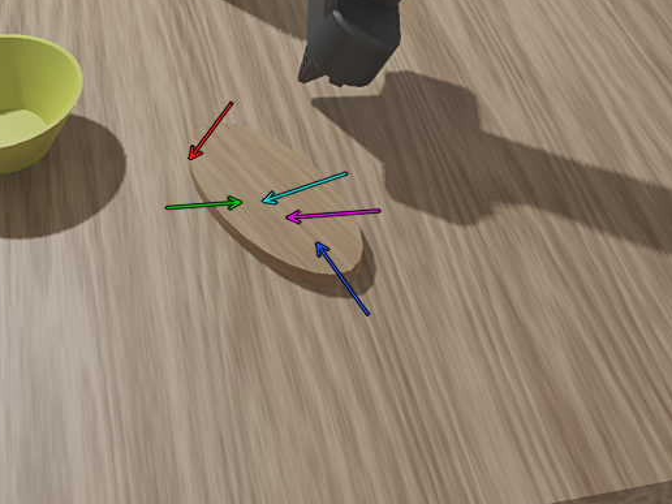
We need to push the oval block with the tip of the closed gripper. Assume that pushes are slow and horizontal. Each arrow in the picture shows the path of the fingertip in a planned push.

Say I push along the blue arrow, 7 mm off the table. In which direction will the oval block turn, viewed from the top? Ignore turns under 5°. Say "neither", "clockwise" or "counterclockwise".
neither
